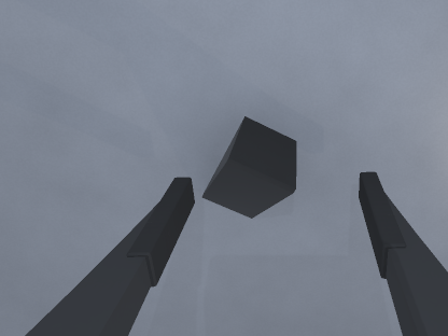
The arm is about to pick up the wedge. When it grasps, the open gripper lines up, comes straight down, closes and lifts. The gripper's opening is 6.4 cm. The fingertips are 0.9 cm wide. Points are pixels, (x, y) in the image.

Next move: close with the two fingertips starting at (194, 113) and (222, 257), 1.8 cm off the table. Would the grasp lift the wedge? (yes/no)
no
